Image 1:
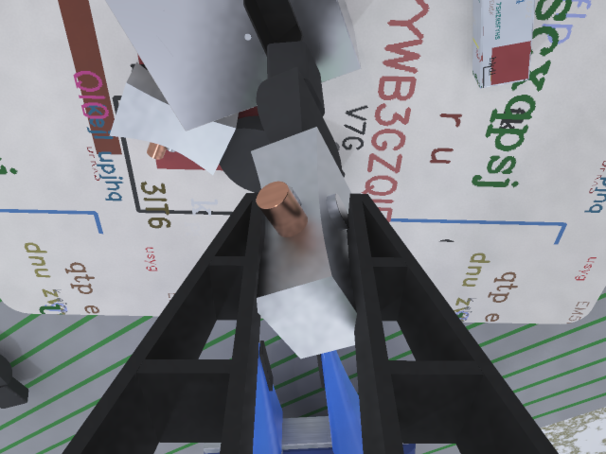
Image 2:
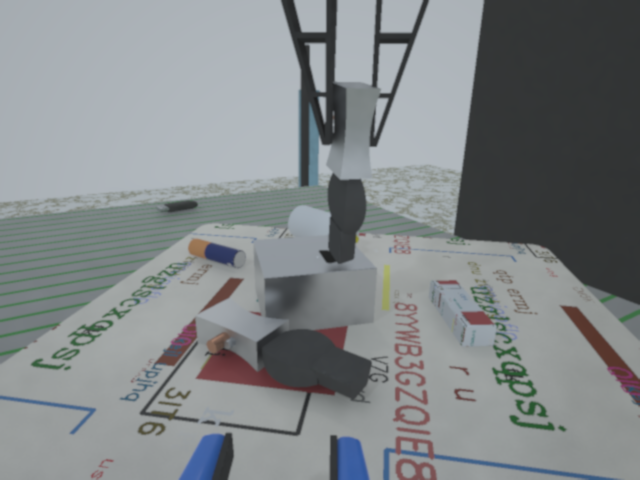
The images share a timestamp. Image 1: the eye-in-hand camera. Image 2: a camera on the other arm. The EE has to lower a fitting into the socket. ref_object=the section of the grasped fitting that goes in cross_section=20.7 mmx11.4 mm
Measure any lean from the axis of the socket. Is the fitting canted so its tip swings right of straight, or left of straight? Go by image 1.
Left
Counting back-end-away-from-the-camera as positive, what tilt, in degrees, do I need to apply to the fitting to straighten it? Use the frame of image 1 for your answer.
-7 degrees
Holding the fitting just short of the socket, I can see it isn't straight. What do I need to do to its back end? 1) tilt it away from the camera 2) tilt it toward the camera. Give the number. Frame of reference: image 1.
2
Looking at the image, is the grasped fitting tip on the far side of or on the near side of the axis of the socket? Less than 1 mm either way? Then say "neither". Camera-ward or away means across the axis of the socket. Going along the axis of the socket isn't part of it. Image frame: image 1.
far side
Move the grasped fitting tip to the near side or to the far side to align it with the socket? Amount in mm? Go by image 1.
near side, 10 mm
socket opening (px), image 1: (276, 25)
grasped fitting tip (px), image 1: (296, 64)
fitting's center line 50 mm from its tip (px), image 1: (304, 173)
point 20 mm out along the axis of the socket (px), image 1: (273, 53)
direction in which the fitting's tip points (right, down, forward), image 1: [-0.05, -0.74, 0.67]
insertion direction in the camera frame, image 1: [0.00, -0.66, 0.75]
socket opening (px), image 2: (332, 255)
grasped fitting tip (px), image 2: (341, 255)
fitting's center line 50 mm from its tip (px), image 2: (348, 172)
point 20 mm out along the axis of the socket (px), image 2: (333, 224)
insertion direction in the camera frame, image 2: [-0.02, 0.94, 0.34]
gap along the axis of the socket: 5 mm
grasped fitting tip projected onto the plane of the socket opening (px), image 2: (341, 262)
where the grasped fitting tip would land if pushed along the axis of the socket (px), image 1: (296, 57)
